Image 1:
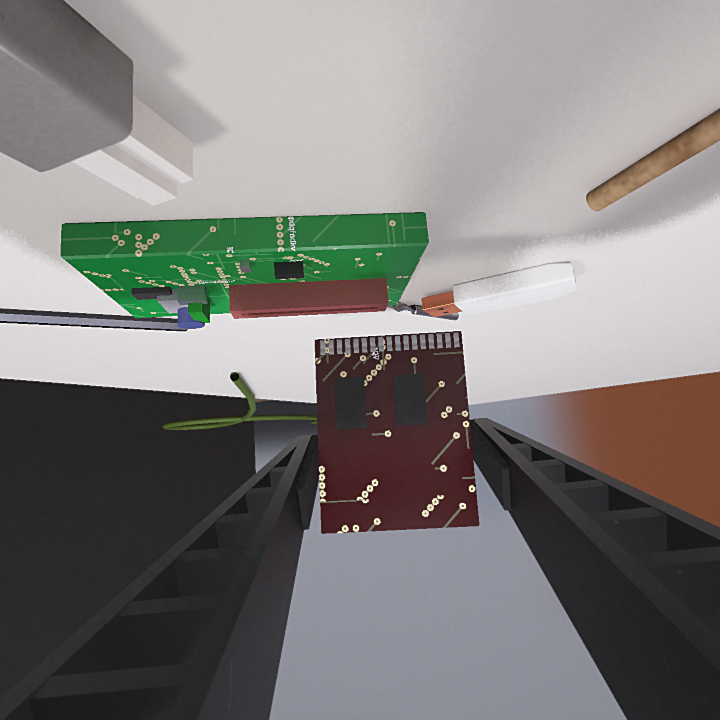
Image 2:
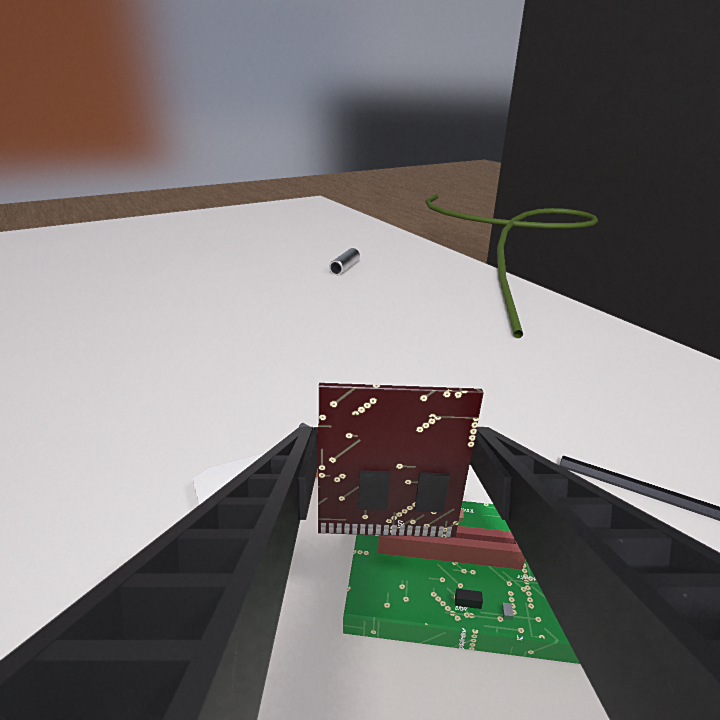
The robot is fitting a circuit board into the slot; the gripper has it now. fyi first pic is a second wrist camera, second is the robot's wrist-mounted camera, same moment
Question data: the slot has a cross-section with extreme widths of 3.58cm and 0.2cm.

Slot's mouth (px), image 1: (310, 311)
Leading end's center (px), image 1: (387, 335)
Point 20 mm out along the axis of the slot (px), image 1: (315, 385)
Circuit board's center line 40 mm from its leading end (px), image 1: (398, 506)
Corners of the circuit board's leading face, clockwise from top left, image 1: (314, 339), (461, 330), (460, 332), (315, 340)
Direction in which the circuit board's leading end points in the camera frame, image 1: [-0.05, -0.98, 0.19]
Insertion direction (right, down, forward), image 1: [-0.08, -0.98, 0.19]
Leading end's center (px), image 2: (386, 533)
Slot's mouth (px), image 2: (451, 534)
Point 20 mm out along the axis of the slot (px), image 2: (459, 482)
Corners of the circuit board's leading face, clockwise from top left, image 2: (318, 528), (454, 533), (455, 538), (317, 533)
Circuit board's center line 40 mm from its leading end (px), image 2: (399, 406)
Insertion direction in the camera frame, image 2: [-0.02, 0.87, 0.50]
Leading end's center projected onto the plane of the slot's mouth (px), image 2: (384, 561)
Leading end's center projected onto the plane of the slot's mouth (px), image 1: (383, 293)

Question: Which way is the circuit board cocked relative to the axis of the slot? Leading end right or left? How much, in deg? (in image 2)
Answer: Left, 1.5 degrees

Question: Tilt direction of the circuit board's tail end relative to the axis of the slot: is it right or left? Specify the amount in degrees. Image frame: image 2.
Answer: Right, 1.5 degrees

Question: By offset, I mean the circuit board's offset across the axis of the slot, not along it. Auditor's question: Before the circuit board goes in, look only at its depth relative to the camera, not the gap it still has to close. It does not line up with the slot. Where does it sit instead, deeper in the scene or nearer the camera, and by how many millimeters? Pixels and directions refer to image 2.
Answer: Nearer the camera, 12.7 mm

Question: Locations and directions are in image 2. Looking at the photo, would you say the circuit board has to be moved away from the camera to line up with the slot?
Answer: Yes

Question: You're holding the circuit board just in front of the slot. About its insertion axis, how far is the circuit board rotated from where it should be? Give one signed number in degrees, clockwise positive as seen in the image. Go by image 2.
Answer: -7.0°

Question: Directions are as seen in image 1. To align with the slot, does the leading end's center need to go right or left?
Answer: Left

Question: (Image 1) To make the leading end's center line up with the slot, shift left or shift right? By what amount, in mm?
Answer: Left, 18.9 mm
